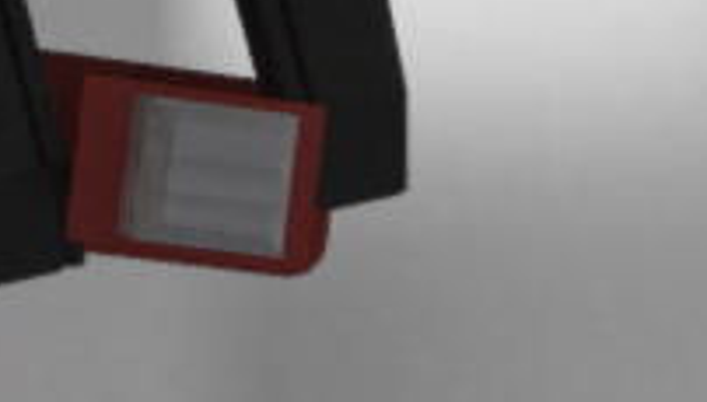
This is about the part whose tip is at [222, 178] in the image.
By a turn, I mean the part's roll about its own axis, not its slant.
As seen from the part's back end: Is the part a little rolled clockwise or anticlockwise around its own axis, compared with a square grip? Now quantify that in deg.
anticlockwise, 20°
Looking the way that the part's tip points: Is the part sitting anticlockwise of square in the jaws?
yes
